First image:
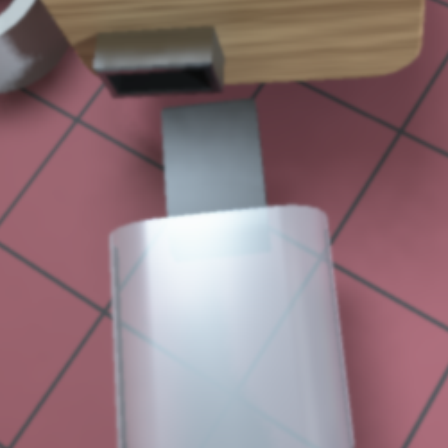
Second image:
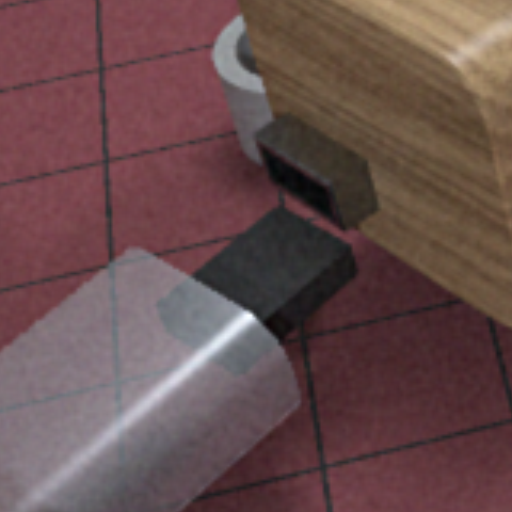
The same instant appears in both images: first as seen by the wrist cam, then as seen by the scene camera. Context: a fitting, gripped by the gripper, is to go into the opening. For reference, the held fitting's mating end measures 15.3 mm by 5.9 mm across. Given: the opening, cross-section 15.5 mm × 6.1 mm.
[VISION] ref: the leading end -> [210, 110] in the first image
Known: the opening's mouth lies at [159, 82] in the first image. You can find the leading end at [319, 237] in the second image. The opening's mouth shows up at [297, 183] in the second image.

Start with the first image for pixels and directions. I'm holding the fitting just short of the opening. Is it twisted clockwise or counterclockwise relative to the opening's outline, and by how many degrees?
Clockwise, 4 degrees.
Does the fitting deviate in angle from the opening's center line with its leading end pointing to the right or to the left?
left
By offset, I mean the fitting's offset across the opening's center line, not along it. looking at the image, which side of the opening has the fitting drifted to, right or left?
right
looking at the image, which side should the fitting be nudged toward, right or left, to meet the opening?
left
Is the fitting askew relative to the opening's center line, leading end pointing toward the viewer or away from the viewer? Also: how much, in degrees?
toward, 1°
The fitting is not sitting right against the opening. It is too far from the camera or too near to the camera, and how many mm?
Too far from the camera, by 2.4 mm.
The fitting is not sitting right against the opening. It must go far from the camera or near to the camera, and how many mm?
Near to the camera, by 2.4 mm.
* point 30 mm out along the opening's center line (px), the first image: [146, 259]
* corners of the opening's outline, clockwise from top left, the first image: [107, 75], [202, 70], [210, 89], [119, 94]
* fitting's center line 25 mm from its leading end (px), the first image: [222, 255]
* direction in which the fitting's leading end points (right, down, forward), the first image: [-0.10, -0.94, 0.32]
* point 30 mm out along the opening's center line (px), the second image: [128, 291]
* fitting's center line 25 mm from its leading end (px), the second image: [194, 343]
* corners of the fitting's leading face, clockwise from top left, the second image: [280, 204], [351, 244], [358, 270], [288, 231]
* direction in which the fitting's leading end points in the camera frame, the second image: [0.59, -0.61, 0.52]
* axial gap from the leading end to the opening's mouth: 0.30 cm
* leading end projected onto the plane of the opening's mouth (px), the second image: [335, 227]
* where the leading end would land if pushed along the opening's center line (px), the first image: [211, 94]
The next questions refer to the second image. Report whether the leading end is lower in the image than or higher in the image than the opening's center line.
lower
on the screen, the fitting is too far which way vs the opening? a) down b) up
a
